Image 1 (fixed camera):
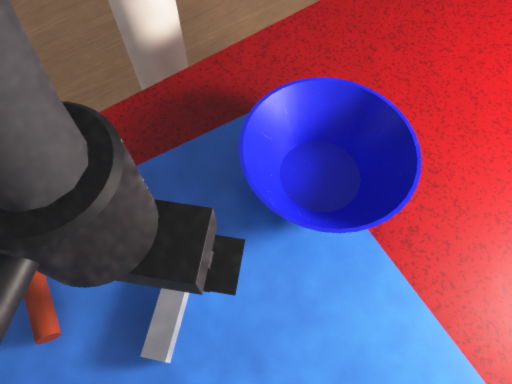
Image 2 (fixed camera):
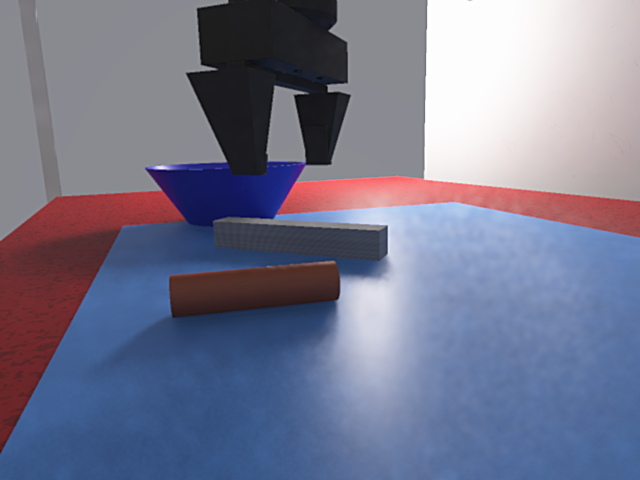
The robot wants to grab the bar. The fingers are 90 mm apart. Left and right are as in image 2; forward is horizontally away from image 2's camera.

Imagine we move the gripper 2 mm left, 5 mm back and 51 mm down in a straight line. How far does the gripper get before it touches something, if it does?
All the way
